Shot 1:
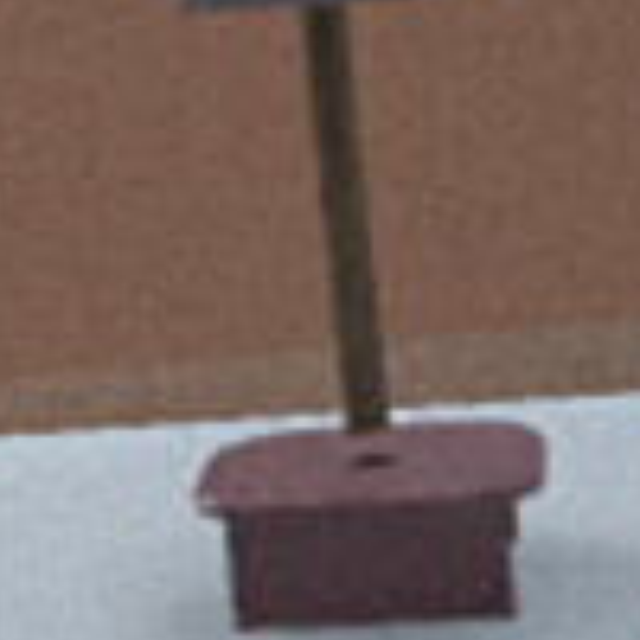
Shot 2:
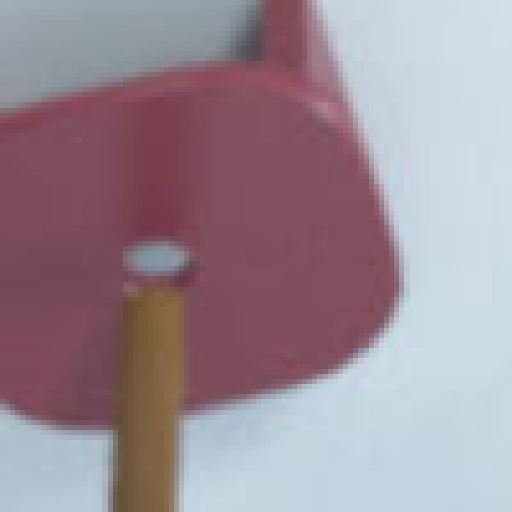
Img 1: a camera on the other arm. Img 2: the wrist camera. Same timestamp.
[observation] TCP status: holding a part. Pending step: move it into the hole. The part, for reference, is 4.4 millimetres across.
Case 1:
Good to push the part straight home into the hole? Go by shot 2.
Yes. It's lined up and straight, so slide it straight in.
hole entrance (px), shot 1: (372, 461)
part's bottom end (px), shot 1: (367, 429)
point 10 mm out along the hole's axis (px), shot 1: (360, 354)
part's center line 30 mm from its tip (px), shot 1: (332, 106)
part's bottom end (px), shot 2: (152, 308)
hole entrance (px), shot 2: (157, 270)
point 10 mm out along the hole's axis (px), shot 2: (151, 402)
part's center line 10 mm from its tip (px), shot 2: (146, 446)
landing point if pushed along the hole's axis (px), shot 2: (154, 270)
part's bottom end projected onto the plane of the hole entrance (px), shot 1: (371, 461)
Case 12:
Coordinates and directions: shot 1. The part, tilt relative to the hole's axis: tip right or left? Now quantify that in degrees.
right, 0.1°
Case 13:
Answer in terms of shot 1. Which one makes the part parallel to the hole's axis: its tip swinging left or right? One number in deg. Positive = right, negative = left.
-0.1
